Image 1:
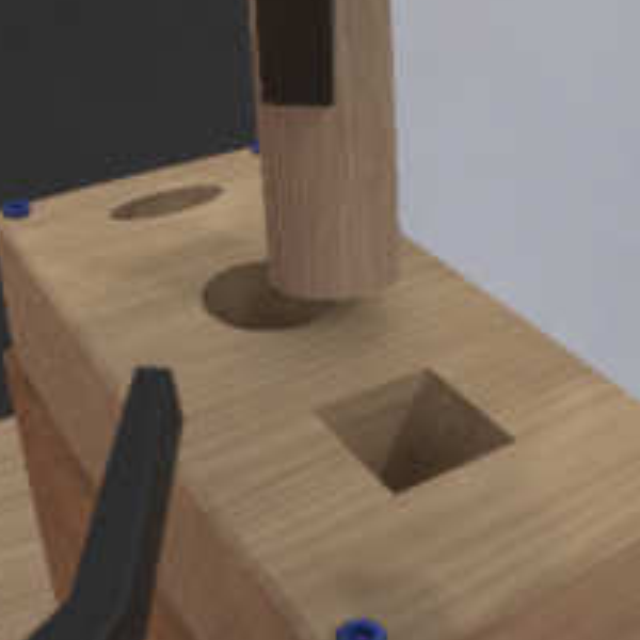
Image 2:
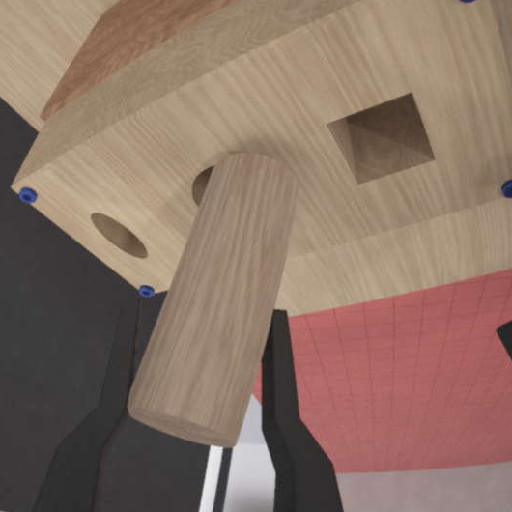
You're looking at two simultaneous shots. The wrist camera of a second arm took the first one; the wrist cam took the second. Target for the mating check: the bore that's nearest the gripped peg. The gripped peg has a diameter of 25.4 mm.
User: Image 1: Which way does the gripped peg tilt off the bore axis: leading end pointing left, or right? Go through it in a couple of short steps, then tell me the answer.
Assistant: Leading end at (334, 274)
30 mm back along its center line: (326, 122)
If it were straight, that would be at (337, 130)
The difference has a component of 9.7 px left
At about 5.5 px/mm, that's 9.7 / 5.5 = 1.8 mm
Its back end leans asin(1.8 / 30) = 3° that way, so its leading end points right
Final answer: Right
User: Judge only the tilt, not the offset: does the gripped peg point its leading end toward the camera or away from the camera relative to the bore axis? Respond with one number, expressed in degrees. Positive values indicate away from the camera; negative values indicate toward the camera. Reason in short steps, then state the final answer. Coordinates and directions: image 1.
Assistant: If it were straight, the gripped peg would be seen about 60° from end-on
It's seen about 69° from end-on
Its back end leans 69 - 60 = 9° away from the camera, so its leading end points toward the camera
Final answer: -9
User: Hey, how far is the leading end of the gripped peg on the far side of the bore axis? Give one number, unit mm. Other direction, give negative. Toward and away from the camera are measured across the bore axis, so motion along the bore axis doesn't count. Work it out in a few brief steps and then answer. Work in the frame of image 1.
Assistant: Image 1: leading end at (334, 274), bore at (268, 294)
Image 2: leading end at (254, 185), bore at (234, 194)
Let g be the gap along the axis, d the offset away from image 1's camera, and s the offset to the right in image 1
s ≈ 13.2 mm
In image 1 it looks 3.7 mm out along the axis: 0.85 g + 0.52 d - 0.02 s = 3.7
In image 2 it looks 5.5 mm across the axis (right is positive): -1.0 d - 0.07 s = 5.5
Solving: g = 8.6 mm, d = -6.4 mm
Final answer: -6.4
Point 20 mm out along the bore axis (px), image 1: (266, 206)
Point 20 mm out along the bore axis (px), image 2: (229, 245)
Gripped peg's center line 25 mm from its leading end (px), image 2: (234, 258)
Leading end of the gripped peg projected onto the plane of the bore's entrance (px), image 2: (255, 165)
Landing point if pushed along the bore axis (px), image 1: (334, 311)
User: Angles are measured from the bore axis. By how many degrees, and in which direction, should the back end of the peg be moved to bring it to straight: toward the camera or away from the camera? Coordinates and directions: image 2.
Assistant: 4°, toward the camera
